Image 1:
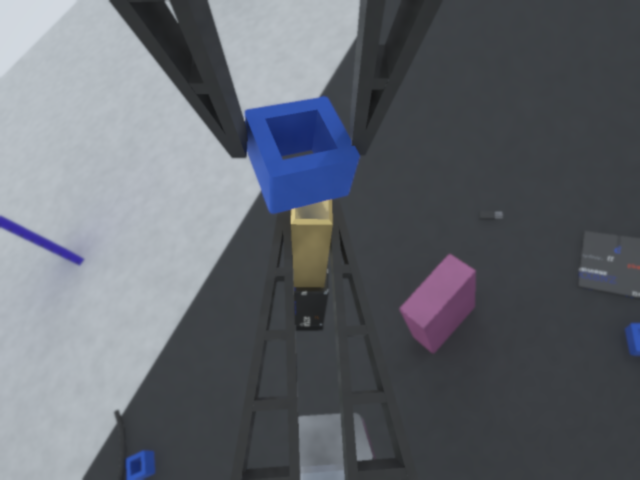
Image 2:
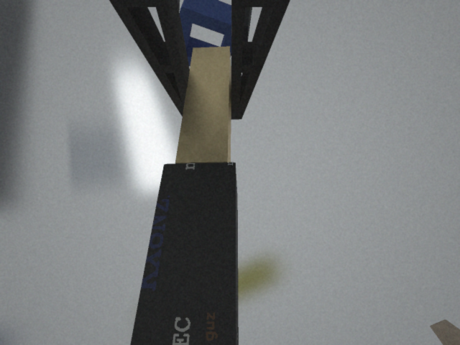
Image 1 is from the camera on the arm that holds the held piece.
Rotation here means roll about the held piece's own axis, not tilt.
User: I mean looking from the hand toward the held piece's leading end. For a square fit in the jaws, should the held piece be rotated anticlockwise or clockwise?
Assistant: clockwise

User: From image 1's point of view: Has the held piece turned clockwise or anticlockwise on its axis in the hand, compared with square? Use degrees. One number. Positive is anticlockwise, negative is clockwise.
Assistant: 20

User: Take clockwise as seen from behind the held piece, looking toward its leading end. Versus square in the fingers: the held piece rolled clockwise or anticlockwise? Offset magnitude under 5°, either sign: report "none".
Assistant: anticlockwise

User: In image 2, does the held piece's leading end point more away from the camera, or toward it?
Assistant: toward
